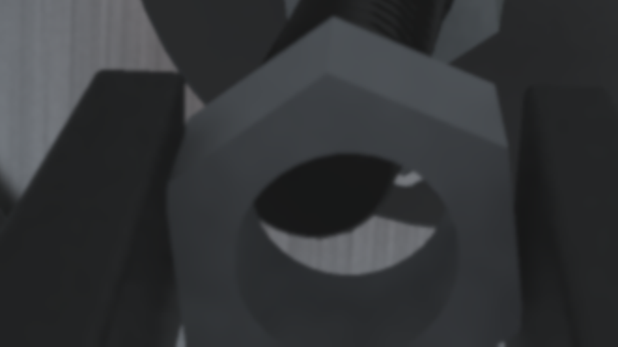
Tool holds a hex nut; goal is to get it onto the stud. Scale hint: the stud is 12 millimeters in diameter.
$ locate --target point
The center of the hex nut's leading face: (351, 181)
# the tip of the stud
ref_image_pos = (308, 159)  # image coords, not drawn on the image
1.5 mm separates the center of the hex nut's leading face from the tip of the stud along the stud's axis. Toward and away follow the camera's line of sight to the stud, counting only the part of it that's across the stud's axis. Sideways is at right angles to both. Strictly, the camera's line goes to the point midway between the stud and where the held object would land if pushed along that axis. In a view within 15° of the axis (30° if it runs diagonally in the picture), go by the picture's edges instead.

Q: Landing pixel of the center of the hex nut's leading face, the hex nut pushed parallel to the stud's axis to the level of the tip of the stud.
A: (355, 170)

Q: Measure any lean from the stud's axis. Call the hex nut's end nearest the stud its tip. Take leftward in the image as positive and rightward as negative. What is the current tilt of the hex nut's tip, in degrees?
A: 6.8°

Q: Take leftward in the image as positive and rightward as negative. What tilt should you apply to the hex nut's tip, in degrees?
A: -6.8°

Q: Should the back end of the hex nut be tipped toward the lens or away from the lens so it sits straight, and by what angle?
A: Away from the lens, 4.4°

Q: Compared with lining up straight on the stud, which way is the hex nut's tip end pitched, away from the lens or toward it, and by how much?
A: Away from the lens, 4.4°

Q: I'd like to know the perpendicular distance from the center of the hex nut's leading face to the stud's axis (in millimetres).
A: 3.1 mm
